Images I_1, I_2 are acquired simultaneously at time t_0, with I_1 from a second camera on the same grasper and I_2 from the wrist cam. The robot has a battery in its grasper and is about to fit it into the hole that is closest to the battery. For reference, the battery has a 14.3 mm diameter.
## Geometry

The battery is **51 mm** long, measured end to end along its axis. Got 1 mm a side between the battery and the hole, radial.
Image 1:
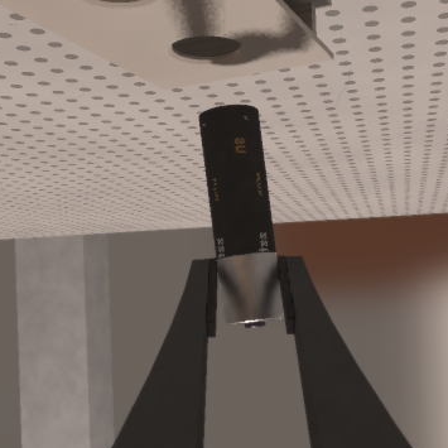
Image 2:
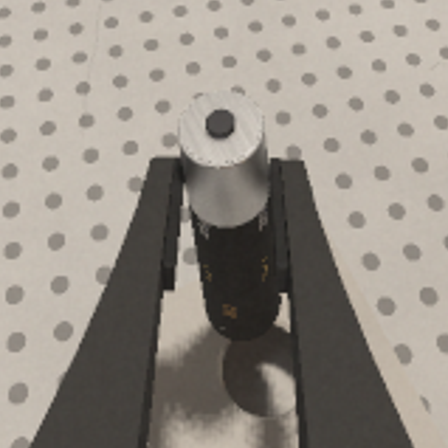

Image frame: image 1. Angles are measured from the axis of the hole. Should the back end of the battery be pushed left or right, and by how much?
Left, 5.1°
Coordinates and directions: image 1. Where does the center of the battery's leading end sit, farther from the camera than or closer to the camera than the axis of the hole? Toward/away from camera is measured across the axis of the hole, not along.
Farther
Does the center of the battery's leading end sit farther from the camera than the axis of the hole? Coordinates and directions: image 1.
Yes
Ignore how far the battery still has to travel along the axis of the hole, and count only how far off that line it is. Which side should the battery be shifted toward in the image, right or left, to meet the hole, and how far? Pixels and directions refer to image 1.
Left, 4.5 mm
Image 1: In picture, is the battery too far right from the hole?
Yes
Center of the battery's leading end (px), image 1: (228, 112)
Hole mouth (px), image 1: (207, 51)
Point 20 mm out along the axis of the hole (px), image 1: (210, 137)
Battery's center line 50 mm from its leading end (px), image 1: (254, 321)
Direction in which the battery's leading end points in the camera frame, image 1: [-0.12, -0.99, 0.01]
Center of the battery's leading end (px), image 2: (243, 301)
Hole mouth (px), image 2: (265, 366)
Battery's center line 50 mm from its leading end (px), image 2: (220, 126)
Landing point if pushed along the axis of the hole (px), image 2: (241, 340)
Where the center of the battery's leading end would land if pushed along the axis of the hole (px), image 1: (226, 57)
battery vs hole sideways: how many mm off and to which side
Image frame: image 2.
4.6 mm, left
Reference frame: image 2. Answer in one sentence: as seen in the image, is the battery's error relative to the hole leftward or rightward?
Its error is leftward.
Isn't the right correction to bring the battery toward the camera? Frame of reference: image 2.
Yes
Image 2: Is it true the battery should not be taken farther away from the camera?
Yes
